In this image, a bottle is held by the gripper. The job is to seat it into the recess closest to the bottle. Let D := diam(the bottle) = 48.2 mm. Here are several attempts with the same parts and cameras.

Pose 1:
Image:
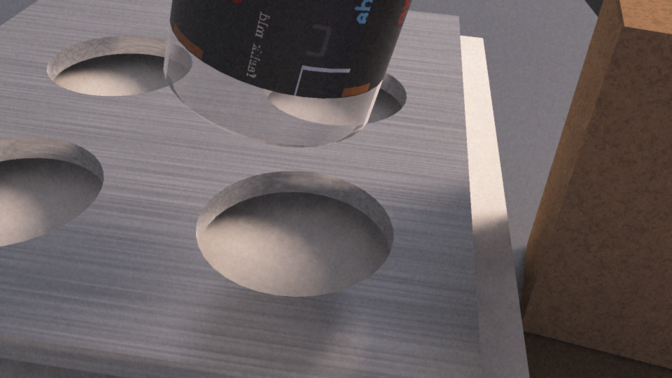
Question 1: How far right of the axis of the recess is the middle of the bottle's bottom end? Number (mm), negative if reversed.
-7.6
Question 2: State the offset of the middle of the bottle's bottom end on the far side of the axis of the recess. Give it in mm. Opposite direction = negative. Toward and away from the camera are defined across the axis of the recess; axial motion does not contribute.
1.5
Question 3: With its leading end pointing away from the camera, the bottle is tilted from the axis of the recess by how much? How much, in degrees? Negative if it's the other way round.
2
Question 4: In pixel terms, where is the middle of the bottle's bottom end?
x=268, y=90
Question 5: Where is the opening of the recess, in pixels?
x=296, y=226
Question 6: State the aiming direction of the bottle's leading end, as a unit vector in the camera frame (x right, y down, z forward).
[-0.27, 0.77, 0.58]

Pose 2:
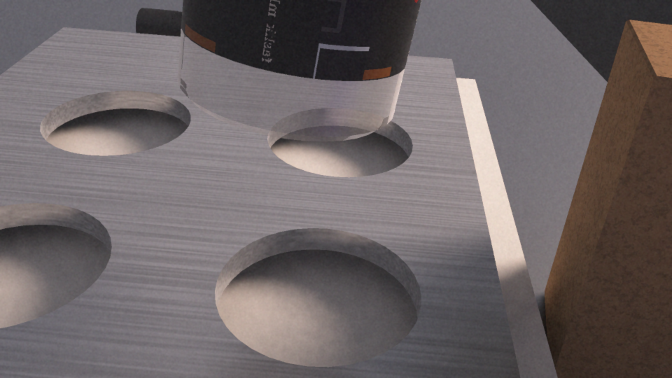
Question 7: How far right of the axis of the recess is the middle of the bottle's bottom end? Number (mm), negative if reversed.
-9.4
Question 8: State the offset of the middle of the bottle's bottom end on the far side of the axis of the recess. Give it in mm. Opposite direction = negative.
7.5
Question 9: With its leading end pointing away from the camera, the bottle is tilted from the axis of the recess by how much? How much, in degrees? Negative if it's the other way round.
-5
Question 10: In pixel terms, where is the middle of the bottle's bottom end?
x=286, y=99
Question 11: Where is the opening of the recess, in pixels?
x=319, y=288
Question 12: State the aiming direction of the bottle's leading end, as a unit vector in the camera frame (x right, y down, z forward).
[-0.18, 0.87, 0.46]

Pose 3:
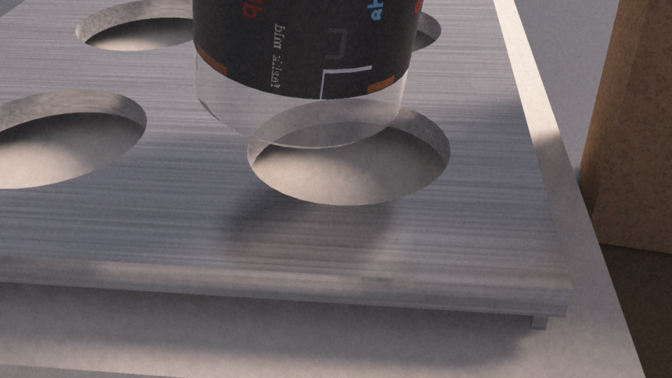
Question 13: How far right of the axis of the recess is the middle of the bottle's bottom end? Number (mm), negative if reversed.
-12.0
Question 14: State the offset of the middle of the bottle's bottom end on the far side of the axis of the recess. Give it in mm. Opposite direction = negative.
-5.3
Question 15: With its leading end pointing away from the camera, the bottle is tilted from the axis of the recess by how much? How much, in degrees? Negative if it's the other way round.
4
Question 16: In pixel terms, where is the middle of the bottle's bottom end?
x=298, y=93
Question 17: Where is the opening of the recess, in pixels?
x=348, y=145
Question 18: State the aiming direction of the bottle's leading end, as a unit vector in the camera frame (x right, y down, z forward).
[-0.12, 0.77, 0.63]
